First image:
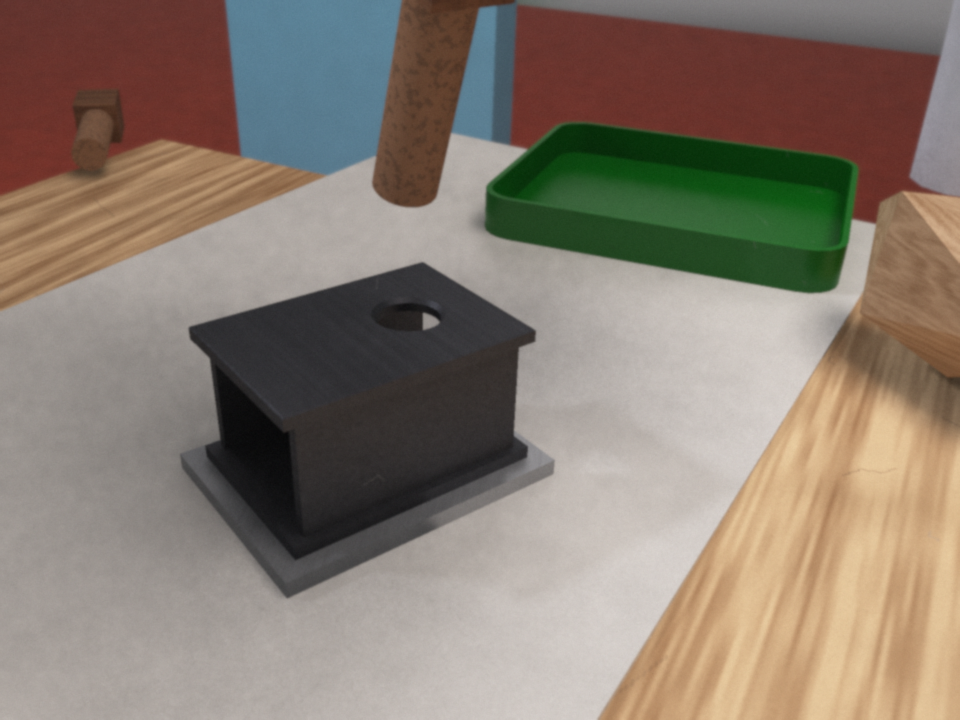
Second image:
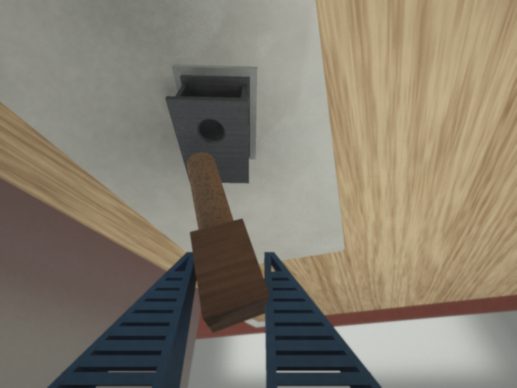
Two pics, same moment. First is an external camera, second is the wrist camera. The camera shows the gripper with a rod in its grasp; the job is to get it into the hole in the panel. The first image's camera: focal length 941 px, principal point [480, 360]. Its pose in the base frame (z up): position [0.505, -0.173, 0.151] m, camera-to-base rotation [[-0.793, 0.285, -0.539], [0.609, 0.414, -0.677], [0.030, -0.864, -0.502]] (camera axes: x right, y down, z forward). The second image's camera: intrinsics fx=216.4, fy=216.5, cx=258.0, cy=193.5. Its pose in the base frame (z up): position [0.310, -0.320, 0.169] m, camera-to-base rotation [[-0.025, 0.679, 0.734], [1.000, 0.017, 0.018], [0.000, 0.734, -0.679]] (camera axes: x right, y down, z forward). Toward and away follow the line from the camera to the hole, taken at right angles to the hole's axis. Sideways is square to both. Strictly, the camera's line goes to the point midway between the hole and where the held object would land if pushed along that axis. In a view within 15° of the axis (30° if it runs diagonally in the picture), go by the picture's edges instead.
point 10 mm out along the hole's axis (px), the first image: [408, 277]
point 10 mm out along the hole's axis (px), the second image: [209, 140]
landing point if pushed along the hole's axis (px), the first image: [406, 312]

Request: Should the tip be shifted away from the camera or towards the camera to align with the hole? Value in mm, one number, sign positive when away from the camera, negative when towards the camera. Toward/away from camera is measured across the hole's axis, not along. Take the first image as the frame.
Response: -0.7

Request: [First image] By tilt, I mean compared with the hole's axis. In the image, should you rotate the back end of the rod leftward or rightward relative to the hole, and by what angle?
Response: Leftward, 10°
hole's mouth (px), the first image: [408, 313]

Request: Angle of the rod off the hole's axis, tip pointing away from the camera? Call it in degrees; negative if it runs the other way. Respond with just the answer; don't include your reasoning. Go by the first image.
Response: 16
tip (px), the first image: [404, 186]
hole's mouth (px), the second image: [211, 131]

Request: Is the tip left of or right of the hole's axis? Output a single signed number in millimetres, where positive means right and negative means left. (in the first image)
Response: -0.5
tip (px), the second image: [201, 163]
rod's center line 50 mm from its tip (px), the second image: [219, 239]
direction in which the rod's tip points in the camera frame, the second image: [-0.32, -0.71, 0.63]
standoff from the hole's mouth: 33.1 mm
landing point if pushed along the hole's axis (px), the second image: [210, 131]
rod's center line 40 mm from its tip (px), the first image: [435, 28]
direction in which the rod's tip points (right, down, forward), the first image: [-0.21, 0.68, 0.70]

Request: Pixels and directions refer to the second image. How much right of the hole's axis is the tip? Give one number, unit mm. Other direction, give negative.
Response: -0.8

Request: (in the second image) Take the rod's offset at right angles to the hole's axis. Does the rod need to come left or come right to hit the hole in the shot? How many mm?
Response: Right, 0.8 mm
